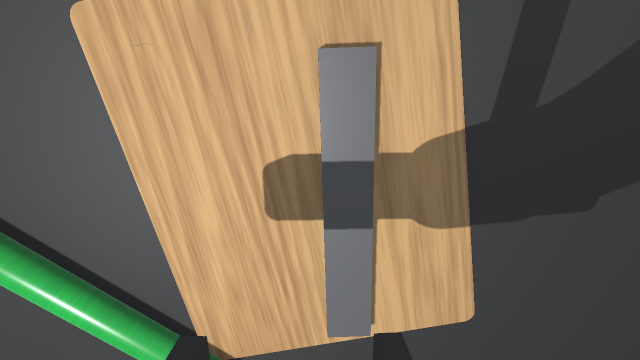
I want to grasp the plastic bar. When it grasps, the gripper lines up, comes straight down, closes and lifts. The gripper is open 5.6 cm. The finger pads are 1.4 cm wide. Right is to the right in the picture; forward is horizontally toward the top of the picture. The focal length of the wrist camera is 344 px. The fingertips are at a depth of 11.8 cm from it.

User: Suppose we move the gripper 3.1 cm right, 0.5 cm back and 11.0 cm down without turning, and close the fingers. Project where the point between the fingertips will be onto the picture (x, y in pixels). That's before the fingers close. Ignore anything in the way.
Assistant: (351, 219)

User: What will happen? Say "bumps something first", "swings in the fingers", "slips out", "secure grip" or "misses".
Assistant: secure grip

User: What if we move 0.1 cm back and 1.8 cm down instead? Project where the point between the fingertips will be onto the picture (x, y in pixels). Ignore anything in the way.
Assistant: (294, 316)
